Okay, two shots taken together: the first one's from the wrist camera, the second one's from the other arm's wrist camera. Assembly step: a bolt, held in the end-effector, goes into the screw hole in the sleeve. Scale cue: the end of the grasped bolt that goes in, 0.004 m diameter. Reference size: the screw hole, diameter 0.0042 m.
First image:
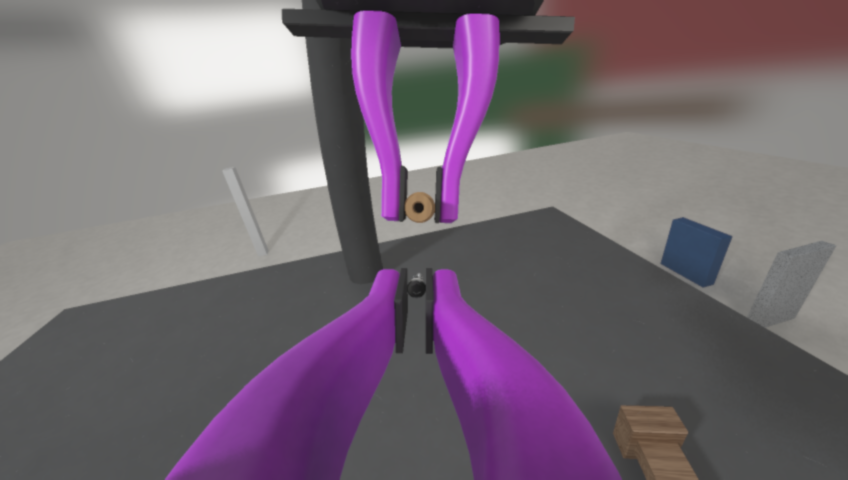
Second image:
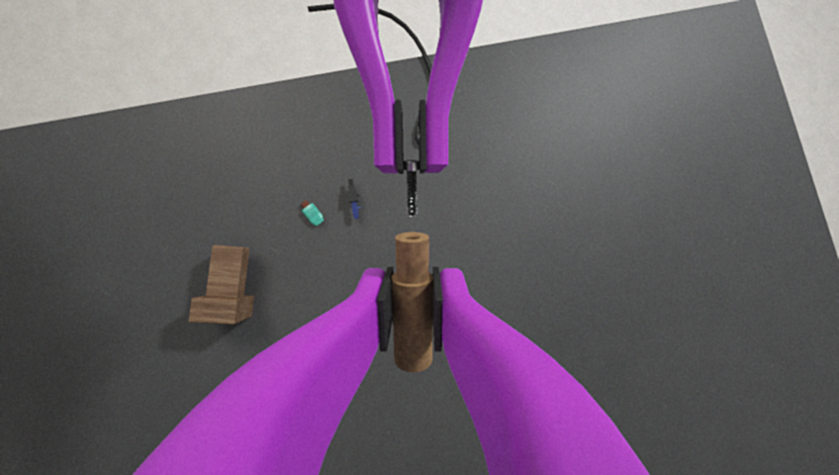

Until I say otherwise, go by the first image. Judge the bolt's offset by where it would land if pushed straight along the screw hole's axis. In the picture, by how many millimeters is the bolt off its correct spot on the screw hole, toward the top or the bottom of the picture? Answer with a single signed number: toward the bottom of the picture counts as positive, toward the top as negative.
+27 mm
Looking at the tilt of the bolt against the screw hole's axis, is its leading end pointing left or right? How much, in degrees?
0.5° left
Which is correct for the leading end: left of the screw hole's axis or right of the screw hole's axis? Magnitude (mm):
0 mm
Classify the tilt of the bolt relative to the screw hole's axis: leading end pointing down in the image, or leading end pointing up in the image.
Down
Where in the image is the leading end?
(418, 278)
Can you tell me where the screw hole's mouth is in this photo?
(418, 207)
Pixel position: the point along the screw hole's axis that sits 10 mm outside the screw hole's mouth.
(417, 208)
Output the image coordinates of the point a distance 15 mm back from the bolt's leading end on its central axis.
(417, 285)
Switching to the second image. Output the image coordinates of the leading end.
(412, 215)
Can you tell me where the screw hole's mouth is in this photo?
(412, 236)
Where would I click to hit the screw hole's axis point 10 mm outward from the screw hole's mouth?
(411, 204)
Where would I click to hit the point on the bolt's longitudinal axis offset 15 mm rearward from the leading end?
(411, 175)
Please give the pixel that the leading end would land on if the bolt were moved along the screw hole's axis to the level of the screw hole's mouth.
(412, 215)
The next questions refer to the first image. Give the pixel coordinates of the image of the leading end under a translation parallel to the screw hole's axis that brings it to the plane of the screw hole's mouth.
(418, 278)
